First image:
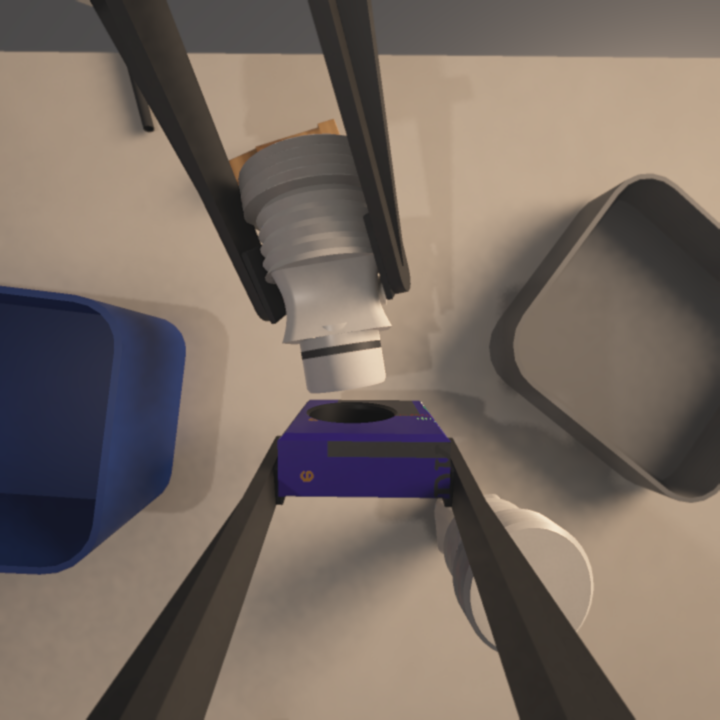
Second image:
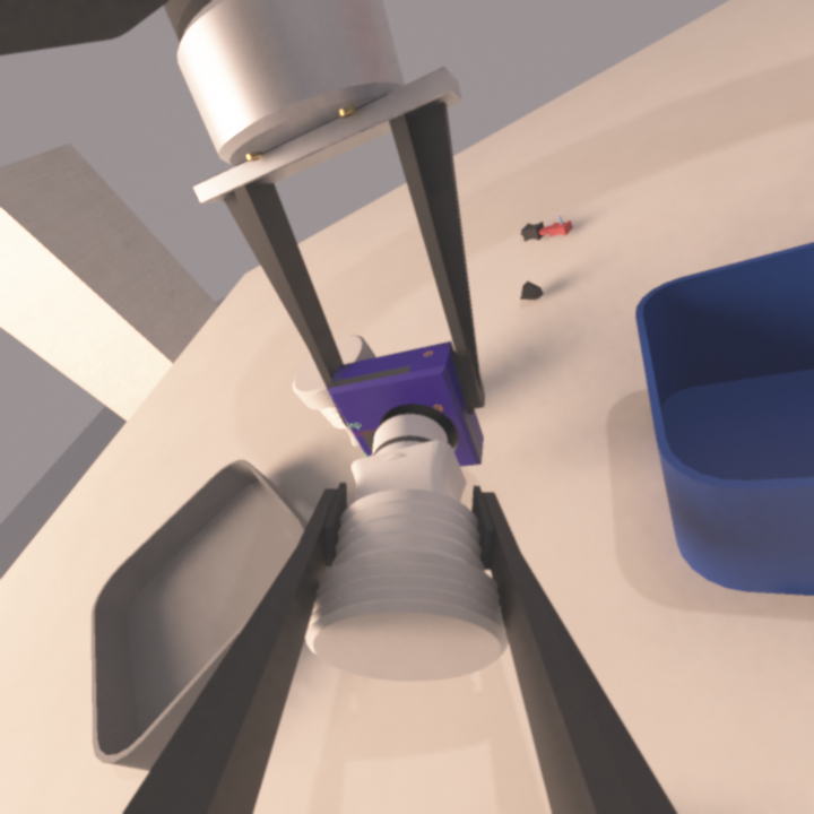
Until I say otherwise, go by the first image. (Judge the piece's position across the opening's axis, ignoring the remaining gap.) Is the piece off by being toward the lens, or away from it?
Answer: Toward the lens, 7.2 mm.

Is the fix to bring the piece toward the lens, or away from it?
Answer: Away from the lens, 7.2 mm.

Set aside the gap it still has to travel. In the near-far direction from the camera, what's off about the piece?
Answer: It's too near the camera.

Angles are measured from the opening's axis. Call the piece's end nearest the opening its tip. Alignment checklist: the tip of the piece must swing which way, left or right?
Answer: left

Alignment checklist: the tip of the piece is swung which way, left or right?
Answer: right

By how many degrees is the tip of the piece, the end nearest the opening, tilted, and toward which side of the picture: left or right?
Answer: 9° to the right

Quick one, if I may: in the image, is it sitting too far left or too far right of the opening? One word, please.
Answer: left

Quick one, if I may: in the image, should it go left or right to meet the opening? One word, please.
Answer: right

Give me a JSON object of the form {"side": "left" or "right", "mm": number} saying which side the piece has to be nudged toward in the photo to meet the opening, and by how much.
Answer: {"side": "right", "mm": 1.8}

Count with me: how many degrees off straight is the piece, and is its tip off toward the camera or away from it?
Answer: 5 degrees, toward the camera.

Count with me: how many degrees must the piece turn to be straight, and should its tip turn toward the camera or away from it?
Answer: 5 degrees, away from the camera.

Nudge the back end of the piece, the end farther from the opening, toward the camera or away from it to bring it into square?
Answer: Toward the camera
